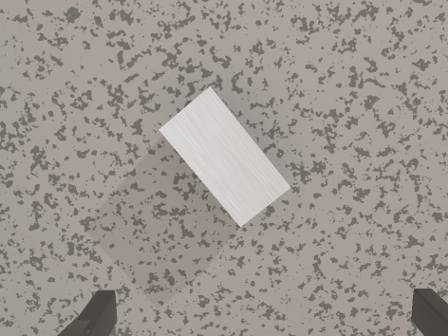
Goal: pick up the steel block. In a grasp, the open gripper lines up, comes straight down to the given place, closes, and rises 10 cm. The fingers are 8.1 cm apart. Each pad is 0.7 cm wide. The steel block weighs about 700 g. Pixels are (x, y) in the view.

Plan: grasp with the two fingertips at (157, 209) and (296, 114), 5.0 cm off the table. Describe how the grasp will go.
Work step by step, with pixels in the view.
Way in: clear.
Between the pads: nothing. They close 0.8 cm short of it.
Answer: The fingers miss it, and close on air.
